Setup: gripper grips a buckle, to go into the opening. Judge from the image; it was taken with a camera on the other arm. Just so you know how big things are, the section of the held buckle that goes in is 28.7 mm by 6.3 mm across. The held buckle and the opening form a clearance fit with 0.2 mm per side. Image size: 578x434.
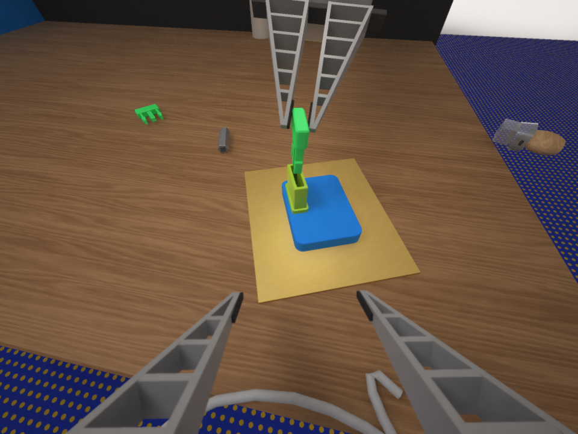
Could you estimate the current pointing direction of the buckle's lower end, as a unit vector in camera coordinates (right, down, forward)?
[-0.05, 0.63, 0.77]
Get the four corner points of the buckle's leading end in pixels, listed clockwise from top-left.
[291, 153], [298, 153], [301, 173], [293, 173]
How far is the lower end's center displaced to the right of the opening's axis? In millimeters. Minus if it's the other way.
-1.2
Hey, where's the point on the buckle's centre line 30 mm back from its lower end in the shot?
[299, 130]
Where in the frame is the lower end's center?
[296, 163]
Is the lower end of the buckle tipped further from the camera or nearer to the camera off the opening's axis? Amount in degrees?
nearer, 0.3°
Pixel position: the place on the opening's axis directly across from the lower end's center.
[297, 161]
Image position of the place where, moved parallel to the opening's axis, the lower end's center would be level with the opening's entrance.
[295, 177]
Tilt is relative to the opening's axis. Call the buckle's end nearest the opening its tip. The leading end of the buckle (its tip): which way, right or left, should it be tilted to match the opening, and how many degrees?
Right, 3.3°
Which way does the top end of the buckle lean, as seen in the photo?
Right
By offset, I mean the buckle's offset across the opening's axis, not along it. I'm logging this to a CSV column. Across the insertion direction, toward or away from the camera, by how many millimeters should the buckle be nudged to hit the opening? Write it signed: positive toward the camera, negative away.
-2.2
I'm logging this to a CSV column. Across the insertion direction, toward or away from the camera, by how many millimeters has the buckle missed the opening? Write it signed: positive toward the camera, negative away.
2.2
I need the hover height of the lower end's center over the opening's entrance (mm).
15.0 mm
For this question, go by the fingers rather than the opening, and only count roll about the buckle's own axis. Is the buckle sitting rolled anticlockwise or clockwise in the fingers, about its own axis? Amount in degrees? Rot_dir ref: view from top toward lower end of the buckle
anticlockwise, 12.4°
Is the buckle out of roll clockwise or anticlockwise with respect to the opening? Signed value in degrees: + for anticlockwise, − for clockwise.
-6.5
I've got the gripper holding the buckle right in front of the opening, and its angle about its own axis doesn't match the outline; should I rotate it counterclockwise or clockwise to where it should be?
Rotate it 6.5° counterclockwise.
